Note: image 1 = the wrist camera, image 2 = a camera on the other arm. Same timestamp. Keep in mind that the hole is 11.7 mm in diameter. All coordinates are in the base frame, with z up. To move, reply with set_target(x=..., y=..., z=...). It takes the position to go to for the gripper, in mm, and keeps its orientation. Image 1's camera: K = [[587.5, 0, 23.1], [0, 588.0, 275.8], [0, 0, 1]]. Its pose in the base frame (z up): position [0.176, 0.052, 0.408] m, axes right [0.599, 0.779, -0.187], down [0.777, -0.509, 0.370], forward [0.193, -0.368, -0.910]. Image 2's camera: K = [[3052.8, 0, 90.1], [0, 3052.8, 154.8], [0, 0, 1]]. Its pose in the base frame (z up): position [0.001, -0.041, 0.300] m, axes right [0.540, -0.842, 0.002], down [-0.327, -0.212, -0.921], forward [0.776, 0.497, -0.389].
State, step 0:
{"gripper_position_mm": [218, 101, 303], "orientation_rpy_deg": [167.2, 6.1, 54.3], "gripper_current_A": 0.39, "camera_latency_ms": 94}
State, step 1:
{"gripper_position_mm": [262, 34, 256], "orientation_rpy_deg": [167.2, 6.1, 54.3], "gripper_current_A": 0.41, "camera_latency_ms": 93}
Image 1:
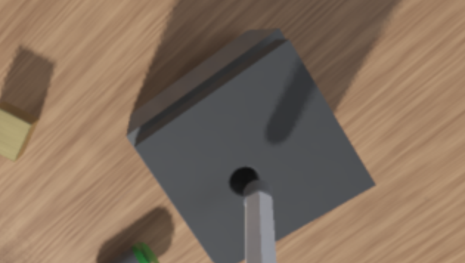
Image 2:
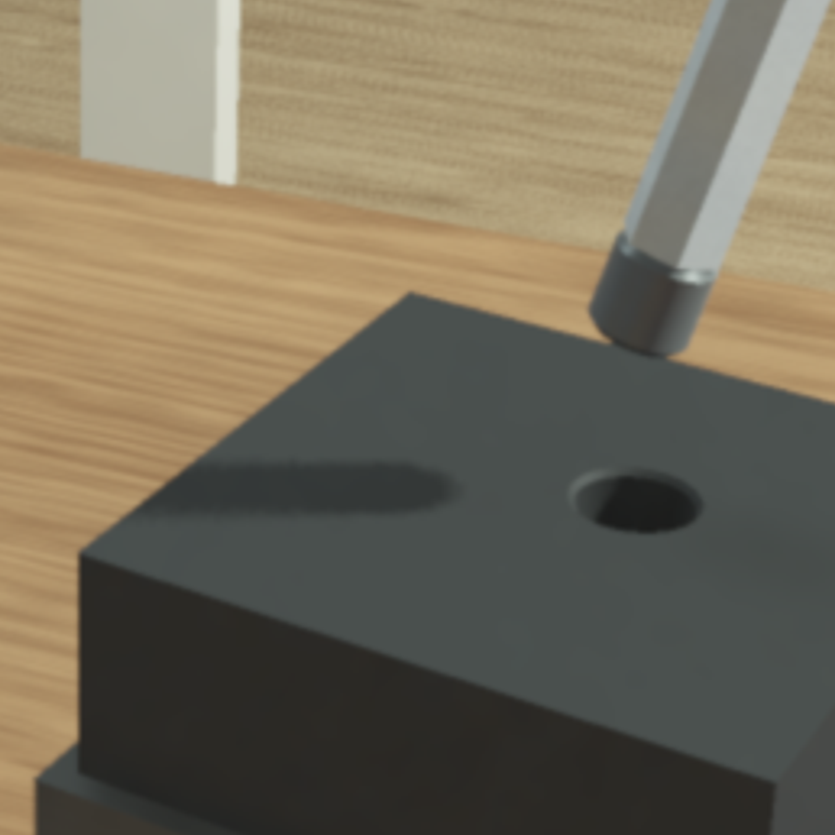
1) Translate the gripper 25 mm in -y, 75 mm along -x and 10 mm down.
set_target(x=187, y=9, z=246)

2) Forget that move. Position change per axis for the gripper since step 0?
[44, -67, -47]

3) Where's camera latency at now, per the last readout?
93 ms
